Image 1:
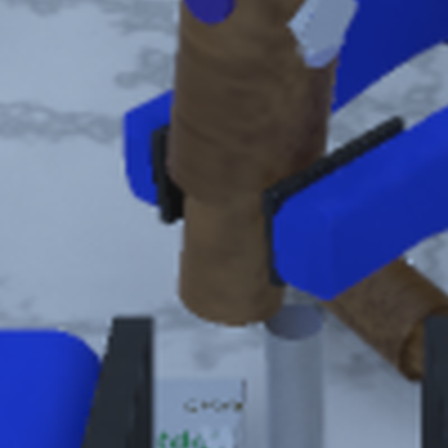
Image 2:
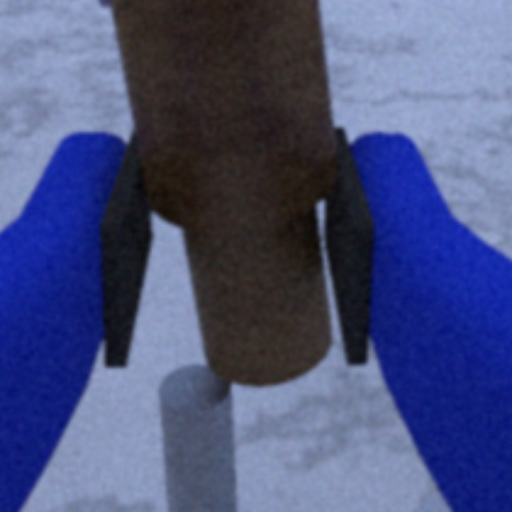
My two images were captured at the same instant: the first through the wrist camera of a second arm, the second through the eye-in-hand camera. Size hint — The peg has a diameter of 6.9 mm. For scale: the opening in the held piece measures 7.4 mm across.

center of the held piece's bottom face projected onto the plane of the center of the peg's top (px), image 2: (269, 361)
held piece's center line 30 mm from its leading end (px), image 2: (225, 58)
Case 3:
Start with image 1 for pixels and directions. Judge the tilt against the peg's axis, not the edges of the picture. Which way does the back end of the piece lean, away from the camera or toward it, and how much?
Toward the camera, 2 degrees.
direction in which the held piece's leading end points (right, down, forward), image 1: [-0.13, 0.84, 0.53]
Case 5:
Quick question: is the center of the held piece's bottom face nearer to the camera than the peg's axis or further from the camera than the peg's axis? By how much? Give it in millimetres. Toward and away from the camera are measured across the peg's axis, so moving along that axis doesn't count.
further, 3 mm
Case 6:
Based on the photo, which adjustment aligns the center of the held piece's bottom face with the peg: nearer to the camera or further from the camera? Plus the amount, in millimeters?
nearer, 3 mm
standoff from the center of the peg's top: 2 mm
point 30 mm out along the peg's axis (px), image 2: (176, 86)
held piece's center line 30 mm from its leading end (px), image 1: (254, 77)
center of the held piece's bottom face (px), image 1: (231, 293)
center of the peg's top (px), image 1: (294, 321)
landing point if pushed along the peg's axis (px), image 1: (232, 307)
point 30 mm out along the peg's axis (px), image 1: (290, 101)
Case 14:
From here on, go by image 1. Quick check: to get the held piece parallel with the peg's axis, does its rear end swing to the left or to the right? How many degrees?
left, 6°
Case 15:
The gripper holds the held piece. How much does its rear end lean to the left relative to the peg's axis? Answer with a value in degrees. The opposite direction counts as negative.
-6
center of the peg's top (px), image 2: (195, 387)
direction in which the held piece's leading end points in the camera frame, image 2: [0.12, 0.94, 0.33]
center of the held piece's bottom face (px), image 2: (268, 342)
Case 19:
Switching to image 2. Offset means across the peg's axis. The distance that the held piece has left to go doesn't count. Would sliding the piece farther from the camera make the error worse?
Yes
